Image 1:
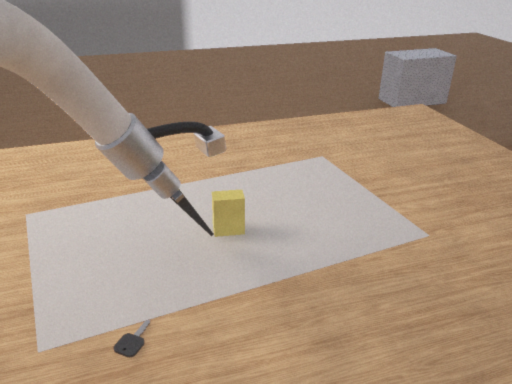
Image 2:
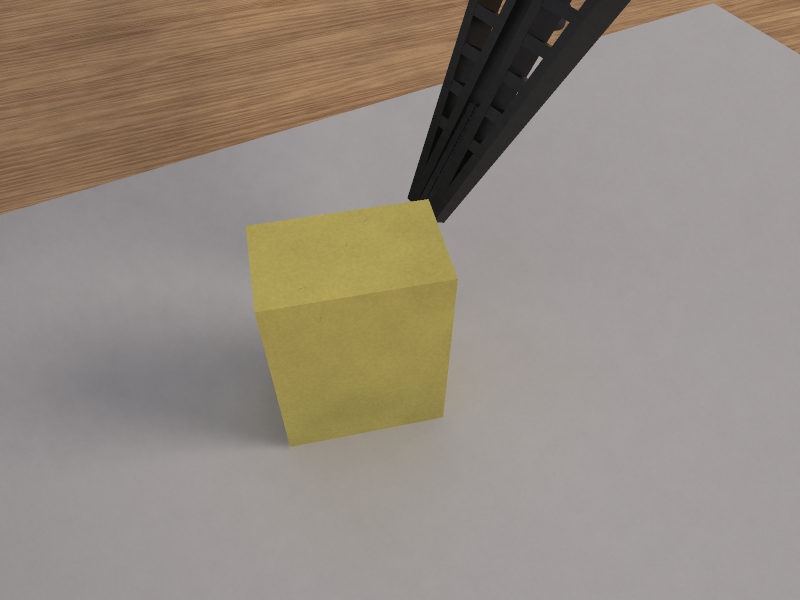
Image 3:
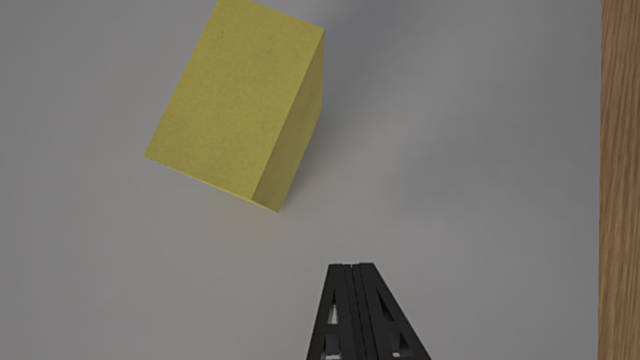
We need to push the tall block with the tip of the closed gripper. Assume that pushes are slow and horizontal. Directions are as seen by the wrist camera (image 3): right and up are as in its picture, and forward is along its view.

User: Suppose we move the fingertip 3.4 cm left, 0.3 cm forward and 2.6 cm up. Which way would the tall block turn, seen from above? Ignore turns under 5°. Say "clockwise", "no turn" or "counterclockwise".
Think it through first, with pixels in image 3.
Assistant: The push goes from [350, 269] to [244, 185].
In image 3, it goes mostly left.
The center of mass is at [257, 127].
The push's line passes below the center of mass.
Pushing left, below the center of mass, turns it clockwise.
Answer: clockwise
